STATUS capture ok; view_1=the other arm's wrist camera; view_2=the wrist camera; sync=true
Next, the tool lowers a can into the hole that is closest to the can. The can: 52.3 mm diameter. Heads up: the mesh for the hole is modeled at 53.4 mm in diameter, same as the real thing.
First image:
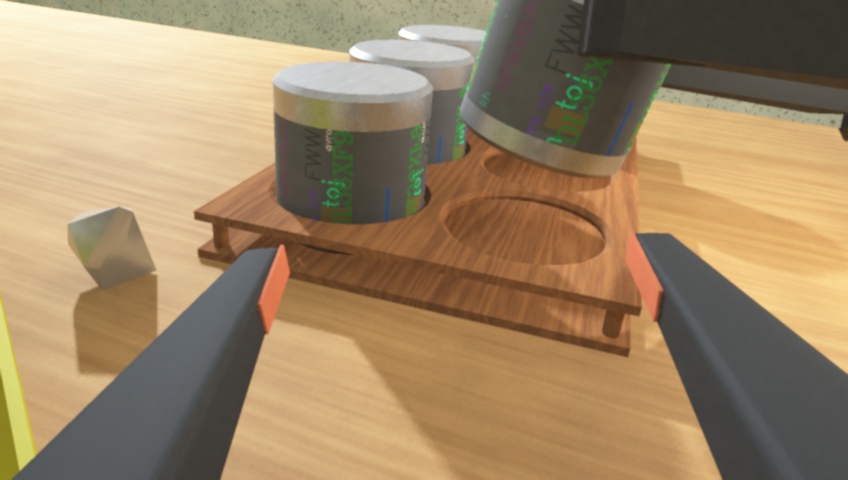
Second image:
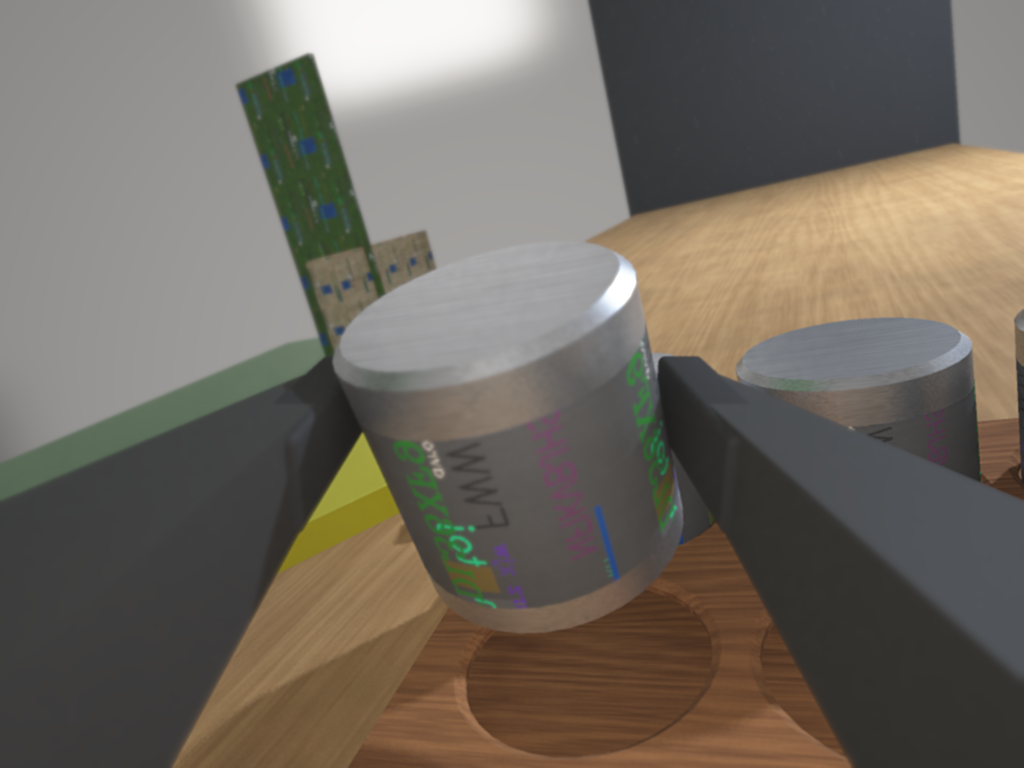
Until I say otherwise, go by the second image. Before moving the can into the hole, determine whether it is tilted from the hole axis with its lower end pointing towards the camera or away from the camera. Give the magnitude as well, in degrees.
Away, 12°
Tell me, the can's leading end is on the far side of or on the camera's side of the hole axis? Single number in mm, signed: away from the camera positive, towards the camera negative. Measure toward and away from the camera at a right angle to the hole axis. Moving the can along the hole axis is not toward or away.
0.3
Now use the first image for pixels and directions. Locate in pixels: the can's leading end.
(537, 142)
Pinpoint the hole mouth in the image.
(525, 222)
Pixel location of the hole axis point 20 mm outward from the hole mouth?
(534, 166)
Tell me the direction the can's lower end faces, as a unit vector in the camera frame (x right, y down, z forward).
[-0.29, 0.84, 0.45]
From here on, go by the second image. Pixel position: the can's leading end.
(554, 534)
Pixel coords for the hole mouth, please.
(583, 648)
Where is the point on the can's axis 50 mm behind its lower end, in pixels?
(483, 315)
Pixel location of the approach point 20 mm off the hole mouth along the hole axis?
(562, 568)
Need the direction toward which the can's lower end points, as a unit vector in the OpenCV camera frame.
[0.27, 0.85, 0.46]
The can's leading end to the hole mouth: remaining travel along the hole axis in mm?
27.9 mm
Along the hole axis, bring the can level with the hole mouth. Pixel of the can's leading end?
(583, 647)
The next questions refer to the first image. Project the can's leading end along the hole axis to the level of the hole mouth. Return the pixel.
(524, 222)
